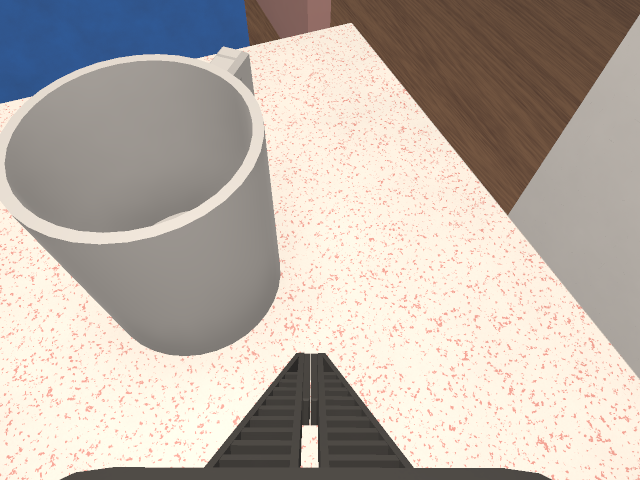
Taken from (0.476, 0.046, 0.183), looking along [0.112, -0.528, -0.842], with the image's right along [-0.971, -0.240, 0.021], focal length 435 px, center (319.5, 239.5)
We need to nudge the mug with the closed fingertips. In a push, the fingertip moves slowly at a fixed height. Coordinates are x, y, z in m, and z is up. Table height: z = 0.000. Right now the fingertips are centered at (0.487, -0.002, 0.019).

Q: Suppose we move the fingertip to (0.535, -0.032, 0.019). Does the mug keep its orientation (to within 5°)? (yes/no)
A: yes
